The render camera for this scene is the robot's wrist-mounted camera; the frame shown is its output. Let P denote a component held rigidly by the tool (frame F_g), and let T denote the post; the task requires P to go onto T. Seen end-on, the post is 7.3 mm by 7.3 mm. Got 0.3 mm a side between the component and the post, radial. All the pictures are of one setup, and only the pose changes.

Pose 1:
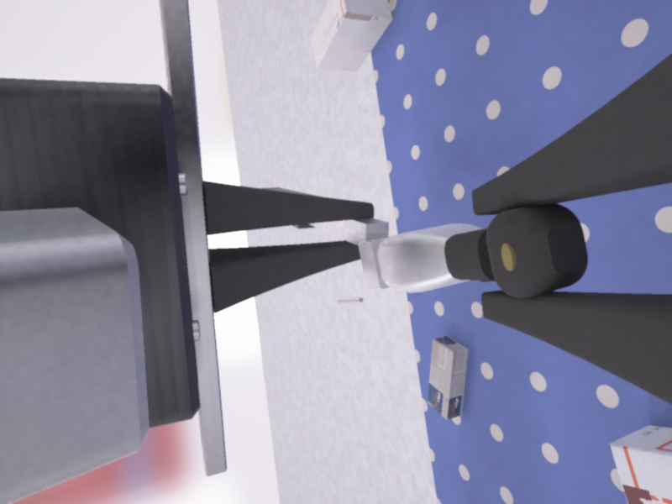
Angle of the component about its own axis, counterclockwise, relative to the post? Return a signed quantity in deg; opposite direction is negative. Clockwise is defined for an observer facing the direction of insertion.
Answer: +5

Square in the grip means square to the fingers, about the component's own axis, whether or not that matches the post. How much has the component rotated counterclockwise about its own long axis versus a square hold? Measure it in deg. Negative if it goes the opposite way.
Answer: +7

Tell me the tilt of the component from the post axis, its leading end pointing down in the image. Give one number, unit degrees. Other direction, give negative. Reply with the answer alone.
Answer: +13

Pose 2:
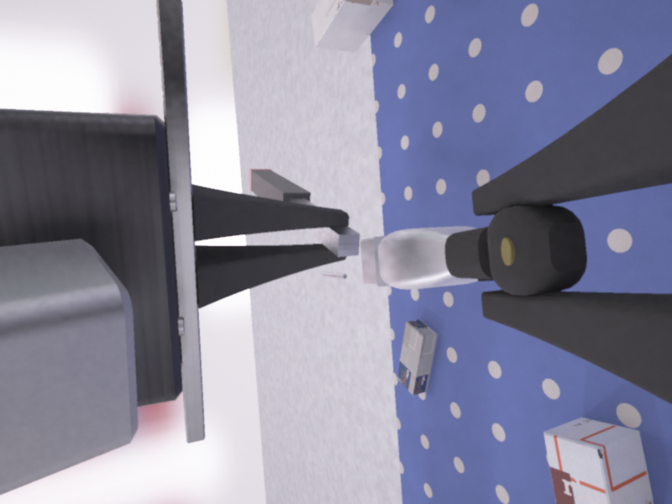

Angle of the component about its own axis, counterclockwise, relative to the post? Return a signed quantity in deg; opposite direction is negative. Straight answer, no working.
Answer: 0

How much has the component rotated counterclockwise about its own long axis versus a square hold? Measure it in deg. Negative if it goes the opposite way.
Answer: 0

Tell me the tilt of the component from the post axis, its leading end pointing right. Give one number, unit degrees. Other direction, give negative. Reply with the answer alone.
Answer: 0

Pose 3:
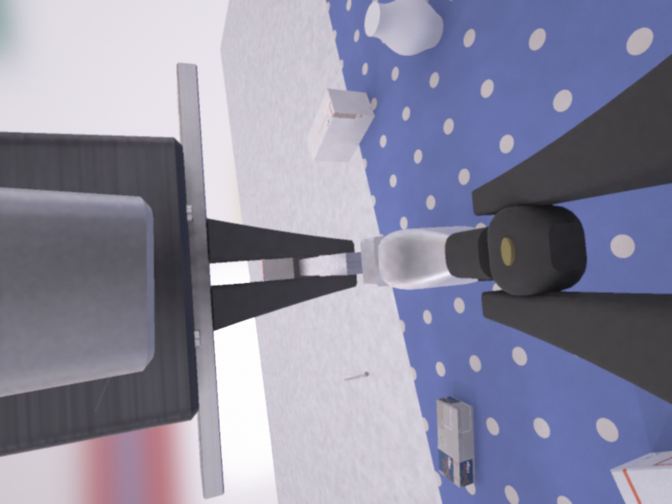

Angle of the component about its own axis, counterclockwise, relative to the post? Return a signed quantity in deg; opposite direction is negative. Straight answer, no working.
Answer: 0

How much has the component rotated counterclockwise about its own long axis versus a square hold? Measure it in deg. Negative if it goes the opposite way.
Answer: 0

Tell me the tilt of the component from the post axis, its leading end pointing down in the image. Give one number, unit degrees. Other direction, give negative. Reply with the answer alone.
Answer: 0

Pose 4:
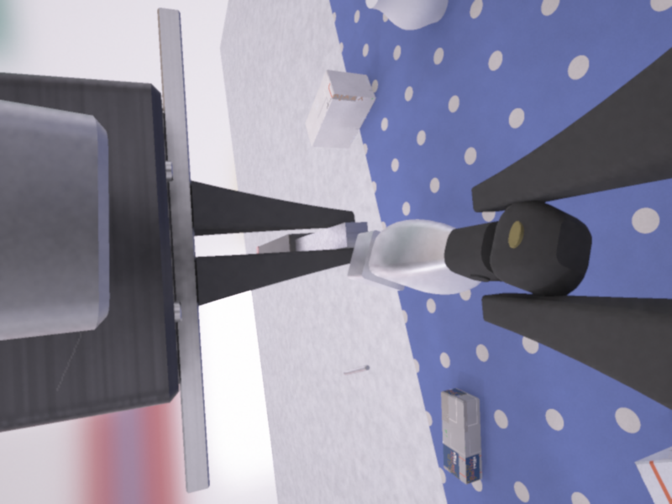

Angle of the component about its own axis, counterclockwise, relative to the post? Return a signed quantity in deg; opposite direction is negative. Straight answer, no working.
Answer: -21

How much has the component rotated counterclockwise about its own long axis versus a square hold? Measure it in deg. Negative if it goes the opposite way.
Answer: -21

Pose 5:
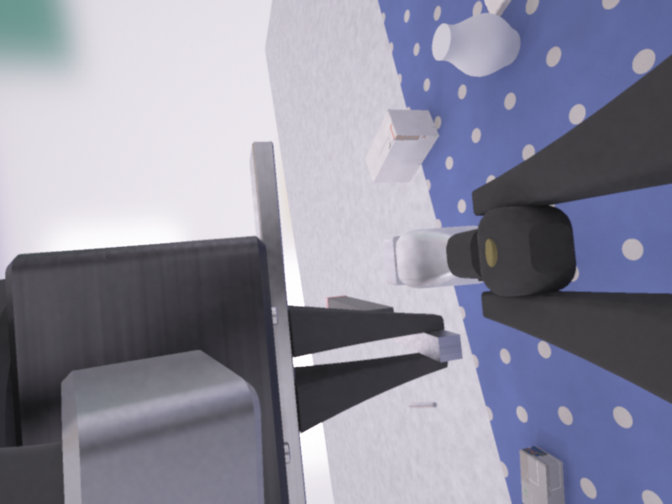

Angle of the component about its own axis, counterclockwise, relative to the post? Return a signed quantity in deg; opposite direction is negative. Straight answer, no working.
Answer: -1

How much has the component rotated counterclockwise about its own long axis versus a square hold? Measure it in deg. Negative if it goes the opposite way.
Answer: 0
